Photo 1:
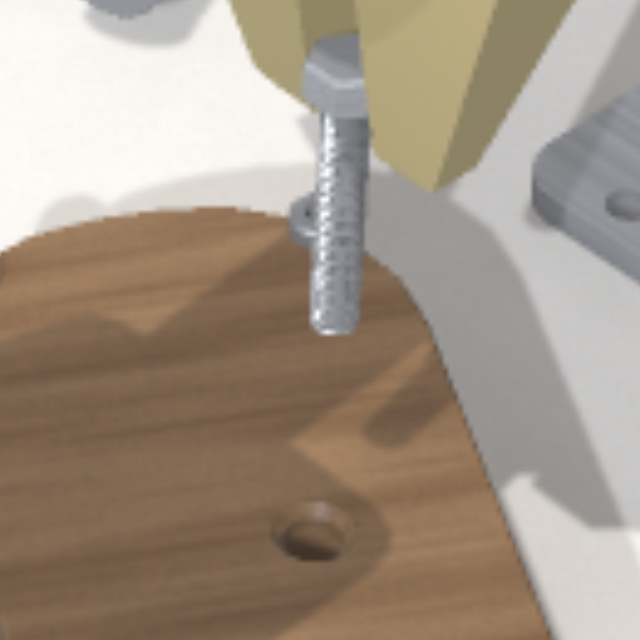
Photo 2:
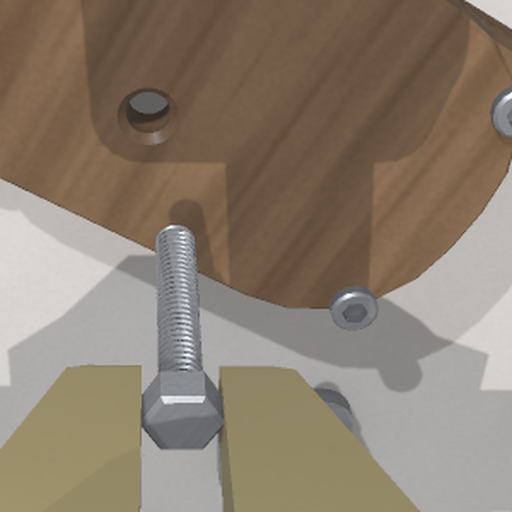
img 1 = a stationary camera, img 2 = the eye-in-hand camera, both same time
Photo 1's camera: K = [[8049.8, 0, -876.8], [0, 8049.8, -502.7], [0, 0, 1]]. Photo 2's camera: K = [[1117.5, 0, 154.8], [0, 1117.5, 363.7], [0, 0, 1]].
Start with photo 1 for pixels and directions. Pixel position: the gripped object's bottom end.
(333, 320)
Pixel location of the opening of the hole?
(313, 531)
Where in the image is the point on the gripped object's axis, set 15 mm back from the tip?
(342, 171)
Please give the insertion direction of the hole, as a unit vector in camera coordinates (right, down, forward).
[0.07, 0.80, 0.59]
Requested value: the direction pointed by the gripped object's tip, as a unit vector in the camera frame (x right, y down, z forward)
[0.04, 0.83, 0.56]
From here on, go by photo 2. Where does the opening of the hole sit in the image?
(148, 116)
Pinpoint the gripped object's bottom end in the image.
(175, 240)
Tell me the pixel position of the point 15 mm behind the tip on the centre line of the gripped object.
(179, 338)
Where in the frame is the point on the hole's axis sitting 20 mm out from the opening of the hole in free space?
(147, 212)
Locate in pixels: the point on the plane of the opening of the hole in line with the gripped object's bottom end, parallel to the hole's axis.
(173, 153)
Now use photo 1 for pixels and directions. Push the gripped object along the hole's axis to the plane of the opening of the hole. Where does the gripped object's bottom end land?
(330, 487)
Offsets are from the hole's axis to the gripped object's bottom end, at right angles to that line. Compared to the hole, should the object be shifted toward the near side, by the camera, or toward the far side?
Toward the near side, 5.1 mm.
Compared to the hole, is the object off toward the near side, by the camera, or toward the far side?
Toward the far side, 5.1 mm.
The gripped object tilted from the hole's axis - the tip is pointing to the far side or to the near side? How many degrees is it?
3° to the near side
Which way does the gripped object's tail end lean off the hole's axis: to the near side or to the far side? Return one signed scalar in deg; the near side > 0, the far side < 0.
-3
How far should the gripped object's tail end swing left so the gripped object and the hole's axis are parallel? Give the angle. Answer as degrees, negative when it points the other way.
+2
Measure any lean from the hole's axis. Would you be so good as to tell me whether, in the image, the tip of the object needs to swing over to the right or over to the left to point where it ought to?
It needs to swing 2° over to the right.
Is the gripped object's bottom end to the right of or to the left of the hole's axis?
Right
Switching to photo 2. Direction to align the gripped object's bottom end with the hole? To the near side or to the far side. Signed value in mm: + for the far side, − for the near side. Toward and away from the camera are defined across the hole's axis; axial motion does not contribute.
-4.5
